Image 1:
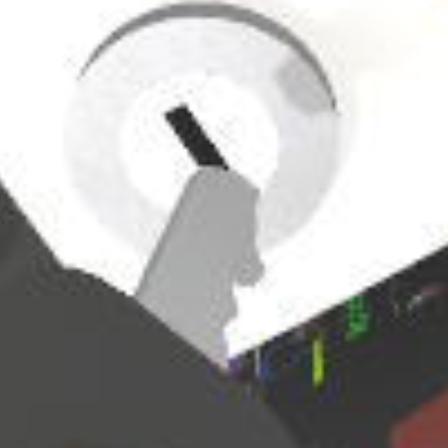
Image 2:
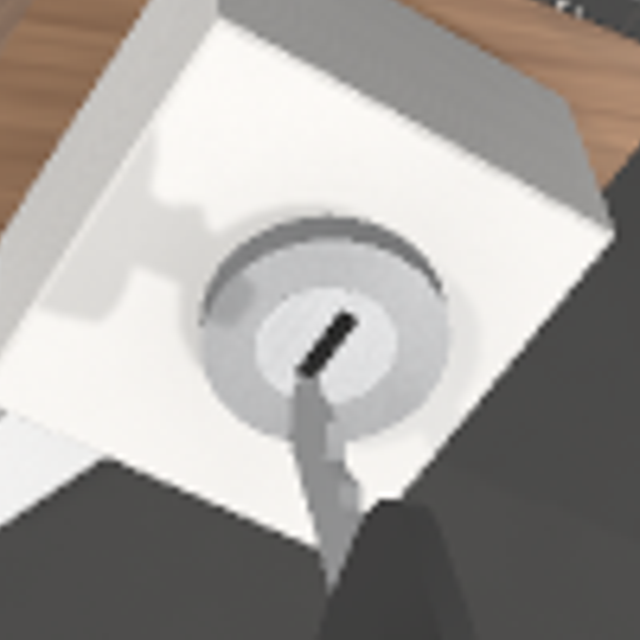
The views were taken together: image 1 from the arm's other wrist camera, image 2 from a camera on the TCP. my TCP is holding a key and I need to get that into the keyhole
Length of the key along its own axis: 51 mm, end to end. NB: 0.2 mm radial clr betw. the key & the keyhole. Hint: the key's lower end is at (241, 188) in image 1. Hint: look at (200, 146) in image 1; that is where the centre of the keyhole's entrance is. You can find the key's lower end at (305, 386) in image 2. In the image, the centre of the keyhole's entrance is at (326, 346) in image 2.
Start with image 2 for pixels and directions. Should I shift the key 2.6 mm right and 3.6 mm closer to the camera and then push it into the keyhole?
Not yet. That move goes the wrong way. Tilt the key's back end 7° left and 7° closer to the camera, pivoting on its tip. Turn it 17° clockwise, as seen from its back end. Shift the key 2.6 mm right and 3.6 mm farther from the camera. Then slide it straight in.

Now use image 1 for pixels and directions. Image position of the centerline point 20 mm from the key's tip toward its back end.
(190, 318)

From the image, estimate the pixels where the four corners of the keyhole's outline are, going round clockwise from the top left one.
(161, 114), (184, 101), (238, 178), (215, 190)

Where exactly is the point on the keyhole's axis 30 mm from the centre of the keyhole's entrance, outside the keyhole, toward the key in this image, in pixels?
(174, 304)

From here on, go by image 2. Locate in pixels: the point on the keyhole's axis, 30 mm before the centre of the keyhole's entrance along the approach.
(347, 533)

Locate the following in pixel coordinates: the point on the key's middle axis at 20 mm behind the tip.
(347, 531)

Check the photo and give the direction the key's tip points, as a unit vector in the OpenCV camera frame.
[-0.25, -0.66, 0.71]

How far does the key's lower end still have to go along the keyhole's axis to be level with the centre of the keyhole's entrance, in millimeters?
11.6 mm

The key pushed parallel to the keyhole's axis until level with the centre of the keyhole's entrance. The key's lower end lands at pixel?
(298, 320)

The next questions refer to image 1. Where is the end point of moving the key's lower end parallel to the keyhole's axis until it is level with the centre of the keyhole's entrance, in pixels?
(245, 136)

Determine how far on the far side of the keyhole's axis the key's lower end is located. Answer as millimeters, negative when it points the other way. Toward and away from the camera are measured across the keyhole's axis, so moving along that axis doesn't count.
-1.6
